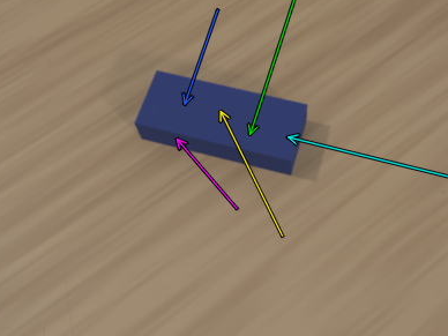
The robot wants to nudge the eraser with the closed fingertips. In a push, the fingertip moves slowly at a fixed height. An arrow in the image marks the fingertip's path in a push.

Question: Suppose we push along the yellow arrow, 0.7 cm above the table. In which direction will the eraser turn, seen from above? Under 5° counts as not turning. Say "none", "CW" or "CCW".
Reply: CCW
